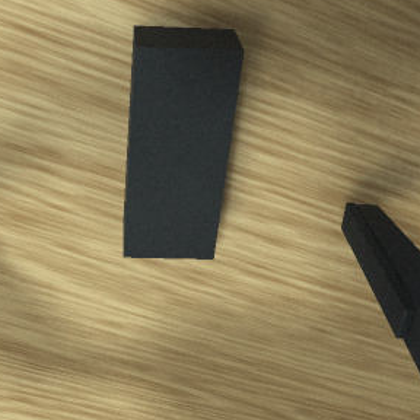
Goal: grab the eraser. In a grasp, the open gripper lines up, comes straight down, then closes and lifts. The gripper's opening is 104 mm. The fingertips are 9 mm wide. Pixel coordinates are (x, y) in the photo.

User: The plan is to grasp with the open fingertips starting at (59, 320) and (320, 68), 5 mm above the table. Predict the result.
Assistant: A finger catches its edge, and pushes it aside.
